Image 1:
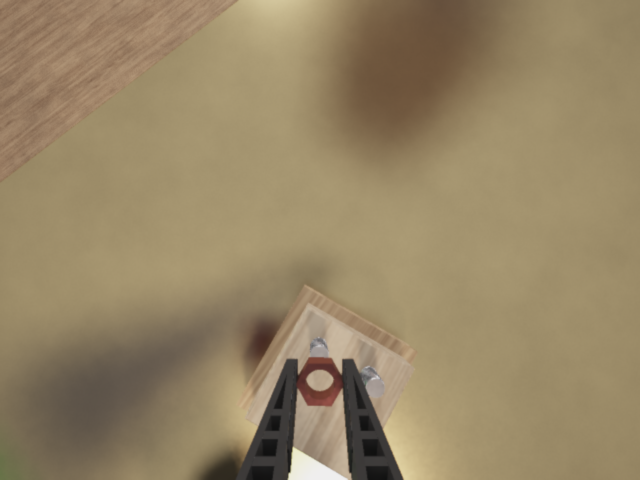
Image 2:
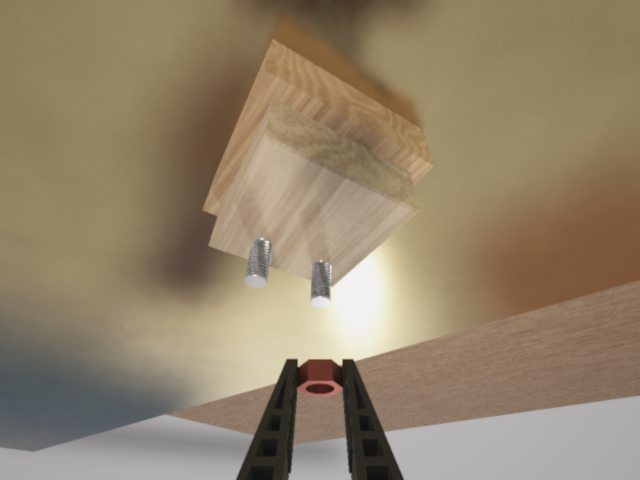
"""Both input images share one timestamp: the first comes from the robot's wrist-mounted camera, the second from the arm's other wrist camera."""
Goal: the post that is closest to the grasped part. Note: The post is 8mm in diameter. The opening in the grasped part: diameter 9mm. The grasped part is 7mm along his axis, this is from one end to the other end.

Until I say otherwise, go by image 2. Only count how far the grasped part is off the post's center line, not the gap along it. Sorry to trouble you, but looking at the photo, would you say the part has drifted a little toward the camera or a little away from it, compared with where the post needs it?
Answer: toward

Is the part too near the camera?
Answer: Yes

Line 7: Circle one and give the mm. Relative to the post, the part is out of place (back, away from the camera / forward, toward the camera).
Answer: Forward, toward the camera, 1 mm

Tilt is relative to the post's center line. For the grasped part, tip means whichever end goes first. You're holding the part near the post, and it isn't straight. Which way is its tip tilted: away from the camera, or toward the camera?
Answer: away

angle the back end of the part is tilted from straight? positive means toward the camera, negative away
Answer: +3°
